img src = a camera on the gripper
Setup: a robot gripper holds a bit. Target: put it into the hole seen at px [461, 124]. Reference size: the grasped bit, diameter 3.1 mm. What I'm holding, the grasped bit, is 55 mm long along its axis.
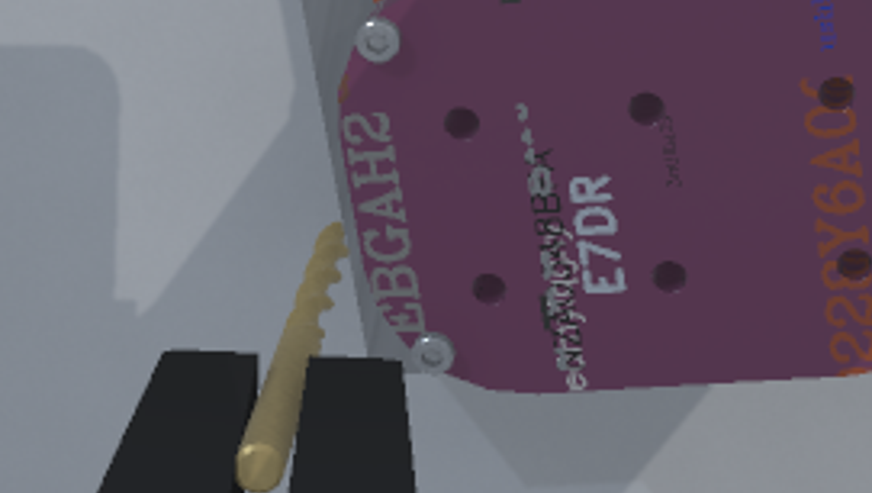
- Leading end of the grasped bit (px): (335, 238)
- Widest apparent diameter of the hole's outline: 35 px
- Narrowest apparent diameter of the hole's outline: 32 px
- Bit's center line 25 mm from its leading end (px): (307, 323)
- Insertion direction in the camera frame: [0.12, -0.30, 0.95]
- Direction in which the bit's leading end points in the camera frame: [-0.01, -0.05, 1.00]
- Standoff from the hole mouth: 17.2 mm
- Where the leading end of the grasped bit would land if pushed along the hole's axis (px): (373, 149)
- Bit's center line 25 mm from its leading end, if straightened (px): (266, 401)
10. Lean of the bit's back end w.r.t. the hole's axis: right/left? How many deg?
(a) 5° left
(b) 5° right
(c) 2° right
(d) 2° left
c
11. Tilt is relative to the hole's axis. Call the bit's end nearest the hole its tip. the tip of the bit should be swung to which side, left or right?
right
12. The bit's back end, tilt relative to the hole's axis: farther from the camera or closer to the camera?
Closer
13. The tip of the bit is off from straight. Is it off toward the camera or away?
away
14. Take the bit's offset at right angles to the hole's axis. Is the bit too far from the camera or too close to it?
Too far from the camera, by 5.8 mm.
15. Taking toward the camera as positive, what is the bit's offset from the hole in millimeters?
-5.8 mm
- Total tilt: 16°
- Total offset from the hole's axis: 9.1 mm
